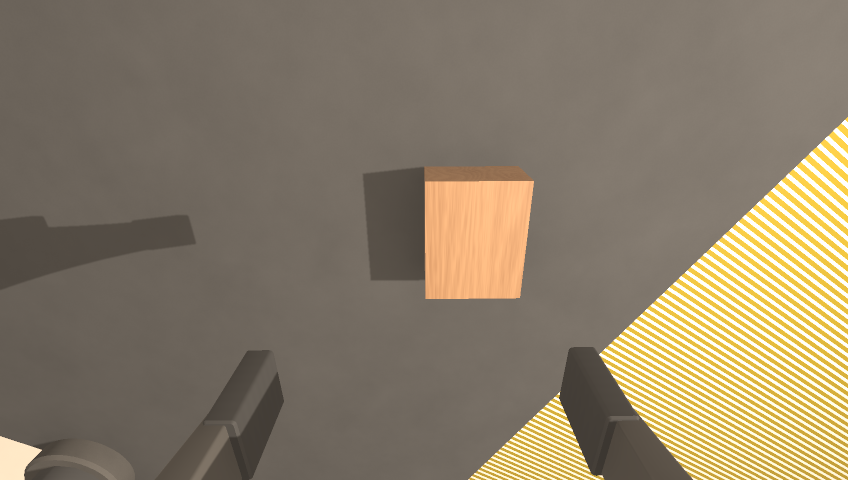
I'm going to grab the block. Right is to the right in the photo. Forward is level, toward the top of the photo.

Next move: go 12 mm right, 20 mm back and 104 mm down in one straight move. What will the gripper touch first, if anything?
Nothing
